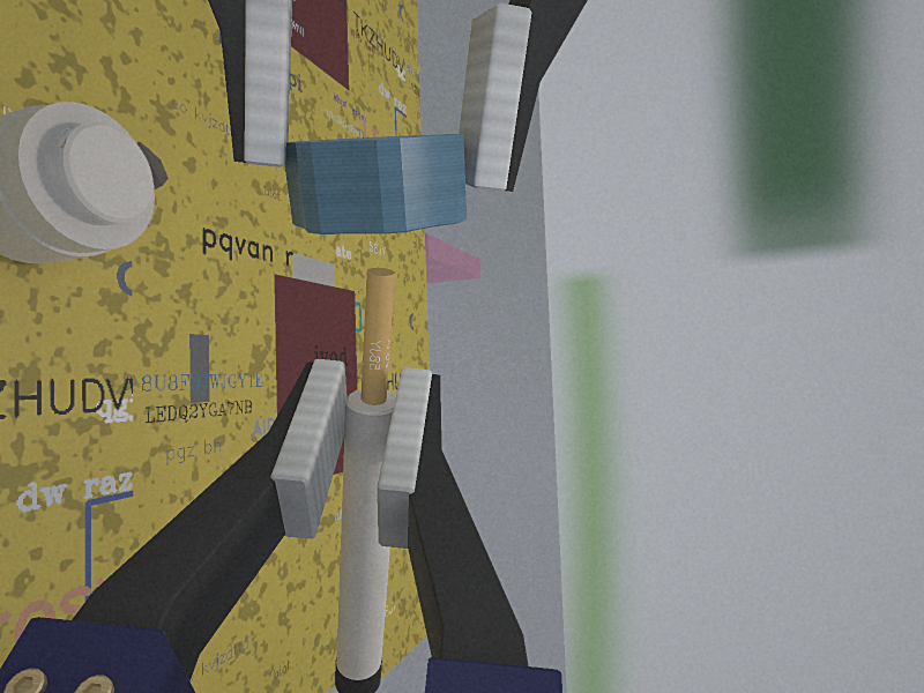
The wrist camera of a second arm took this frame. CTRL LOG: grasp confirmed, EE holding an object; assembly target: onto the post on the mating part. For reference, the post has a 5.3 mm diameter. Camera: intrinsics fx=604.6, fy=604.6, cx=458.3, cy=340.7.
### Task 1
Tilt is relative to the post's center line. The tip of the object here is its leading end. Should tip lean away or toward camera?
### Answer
away

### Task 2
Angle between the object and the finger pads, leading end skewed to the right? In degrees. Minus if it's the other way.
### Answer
9.4

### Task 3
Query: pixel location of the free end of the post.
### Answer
[380, 271]

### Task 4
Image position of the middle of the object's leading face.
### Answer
[382, 220]

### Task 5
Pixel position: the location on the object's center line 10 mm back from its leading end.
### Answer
[378, 164]

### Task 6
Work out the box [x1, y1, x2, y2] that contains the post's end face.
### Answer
[367, 267, 394, 275]

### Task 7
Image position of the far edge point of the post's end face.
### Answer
[381, 267]

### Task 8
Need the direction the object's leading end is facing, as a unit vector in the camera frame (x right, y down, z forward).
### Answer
[0.04, 0.94, 0.34]

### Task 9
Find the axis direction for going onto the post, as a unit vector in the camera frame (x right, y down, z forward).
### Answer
[-0.10, 0.92, 0.38]

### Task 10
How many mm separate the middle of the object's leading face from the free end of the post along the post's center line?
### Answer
9.5 mm

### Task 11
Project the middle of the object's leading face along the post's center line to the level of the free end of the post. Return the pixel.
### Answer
[380, 268]

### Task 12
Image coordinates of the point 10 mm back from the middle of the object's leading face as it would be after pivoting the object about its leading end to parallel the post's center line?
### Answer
[385, 165]
